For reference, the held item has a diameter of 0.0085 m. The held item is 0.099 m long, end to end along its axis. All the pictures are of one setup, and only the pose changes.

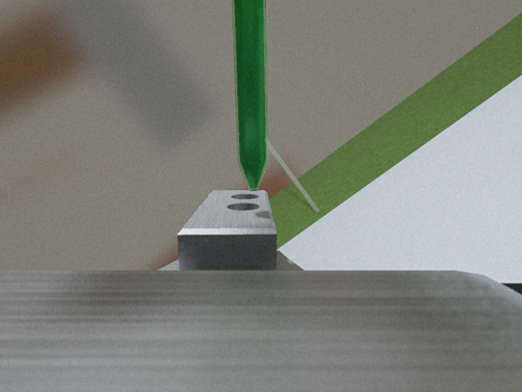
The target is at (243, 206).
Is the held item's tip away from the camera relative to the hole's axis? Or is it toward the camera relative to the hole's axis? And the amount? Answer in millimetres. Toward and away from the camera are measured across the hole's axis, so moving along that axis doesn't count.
8 mm toward

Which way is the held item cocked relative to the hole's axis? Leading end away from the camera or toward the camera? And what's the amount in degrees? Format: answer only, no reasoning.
0 degrees
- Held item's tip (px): (253, 190)

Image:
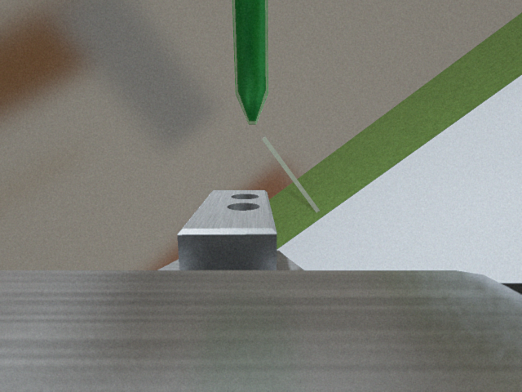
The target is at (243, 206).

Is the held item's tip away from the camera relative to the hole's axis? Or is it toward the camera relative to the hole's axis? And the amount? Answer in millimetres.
9 mm toward

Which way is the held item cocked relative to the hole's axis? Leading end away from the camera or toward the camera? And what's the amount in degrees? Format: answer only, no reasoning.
6 degrees away
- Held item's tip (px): (252, 124)
